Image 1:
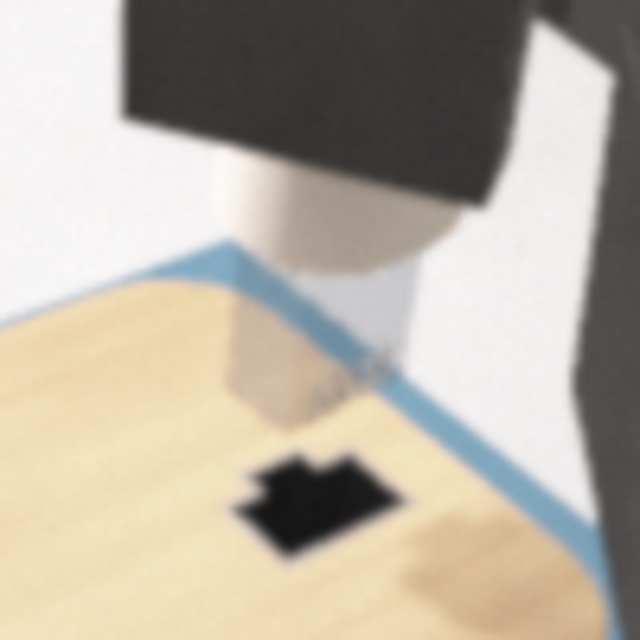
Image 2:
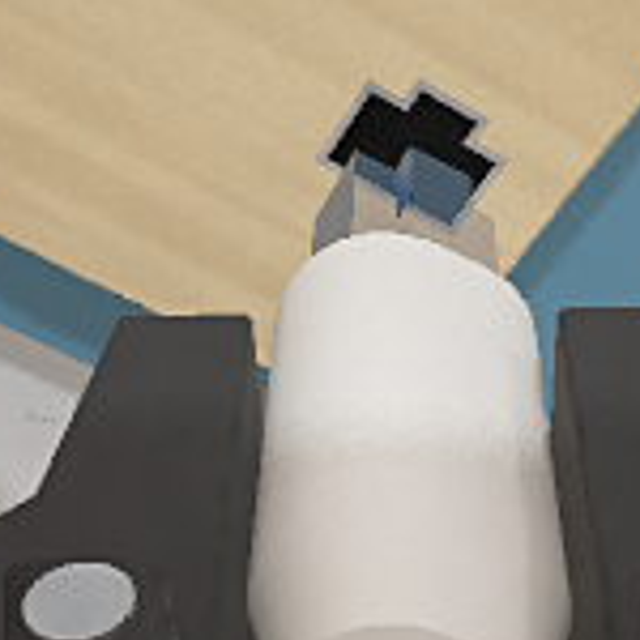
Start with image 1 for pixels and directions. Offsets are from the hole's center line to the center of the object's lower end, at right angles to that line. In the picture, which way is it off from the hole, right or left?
left

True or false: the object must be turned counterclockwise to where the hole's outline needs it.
False
